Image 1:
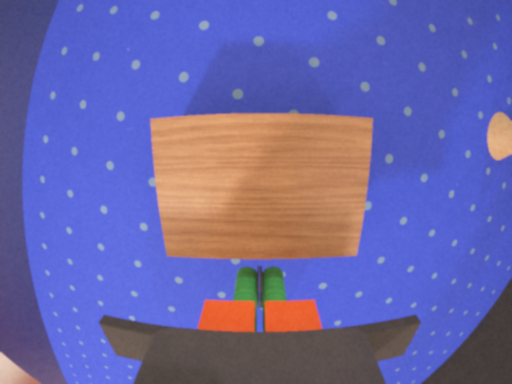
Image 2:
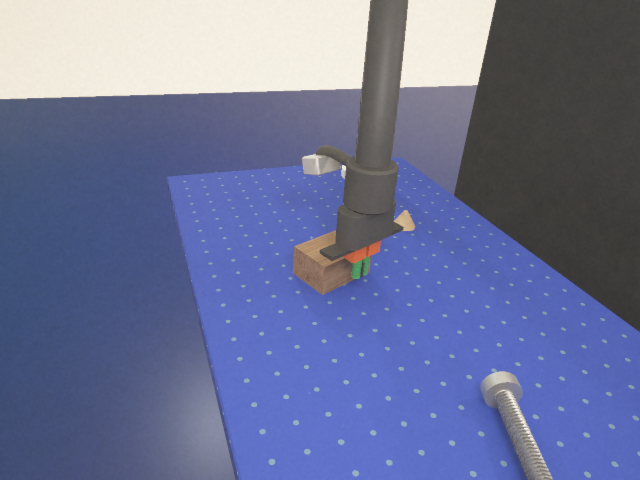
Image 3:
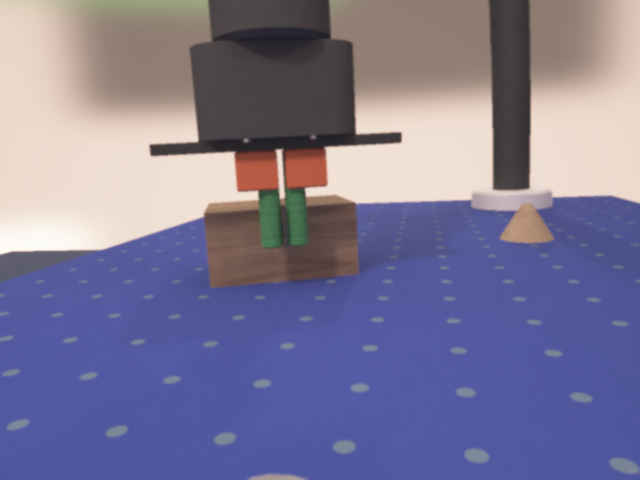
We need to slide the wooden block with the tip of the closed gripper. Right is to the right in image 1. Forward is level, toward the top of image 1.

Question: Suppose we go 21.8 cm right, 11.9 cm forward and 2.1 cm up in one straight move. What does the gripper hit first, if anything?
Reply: The wooden block
